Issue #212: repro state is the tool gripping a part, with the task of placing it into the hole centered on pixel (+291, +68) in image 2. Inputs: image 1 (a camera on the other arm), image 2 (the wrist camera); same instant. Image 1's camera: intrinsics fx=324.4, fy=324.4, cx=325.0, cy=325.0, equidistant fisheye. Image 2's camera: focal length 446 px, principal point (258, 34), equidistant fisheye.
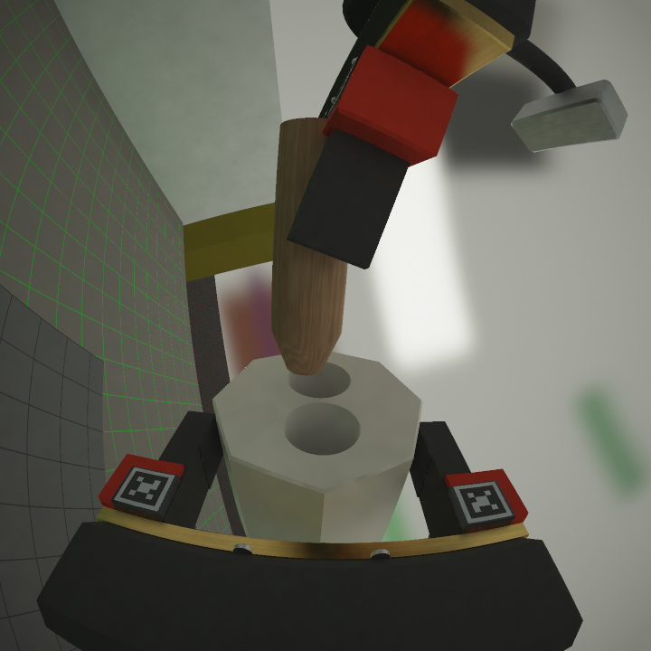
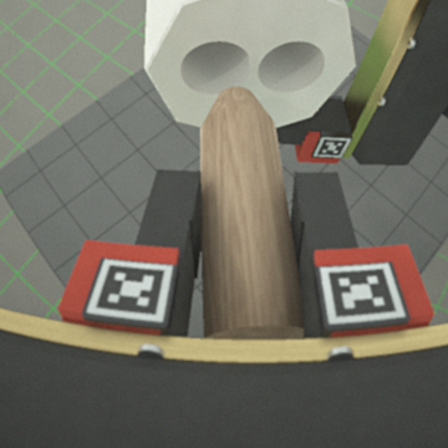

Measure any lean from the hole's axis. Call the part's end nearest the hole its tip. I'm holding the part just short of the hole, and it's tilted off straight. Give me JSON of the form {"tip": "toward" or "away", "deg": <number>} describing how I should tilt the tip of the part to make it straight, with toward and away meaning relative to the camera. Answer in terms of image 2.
{"tip": "toward", "deg": 3}
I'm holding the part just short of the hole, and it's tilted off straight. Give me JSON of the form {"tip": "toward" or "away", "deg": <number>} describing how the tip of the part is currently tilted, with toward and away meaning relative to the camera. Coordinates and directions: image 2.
{"tip": "away", "deg": 3}
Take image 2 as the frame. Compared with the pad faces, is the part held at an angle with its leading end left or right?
Left
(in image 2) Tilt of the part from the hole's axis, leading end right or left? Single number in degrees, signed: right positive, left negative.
+4
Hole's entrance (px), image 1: (322, 426)
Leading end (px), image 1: (304, 366)
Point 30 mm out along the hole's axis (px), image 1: (326, 353)
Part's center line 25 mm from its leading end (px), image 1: (307, 304)
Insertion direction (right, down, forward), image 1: [-0.05, 0.90, 0.43]
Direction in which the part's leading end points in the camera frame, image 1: [-0.07, 0.93, 0.35]
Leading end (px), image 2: (235, 100)
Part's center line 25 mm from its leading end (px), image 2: (239, 153)
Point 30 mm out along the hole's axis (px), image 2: (311, 127)
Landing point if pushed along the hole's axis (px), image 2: (232, 81)
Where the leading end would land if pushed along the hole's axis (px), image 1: (304, 387)
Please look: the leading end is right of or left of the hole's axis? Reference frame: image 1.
Left
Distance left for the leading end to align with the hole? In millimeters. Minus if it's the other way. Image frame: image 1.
-7.2
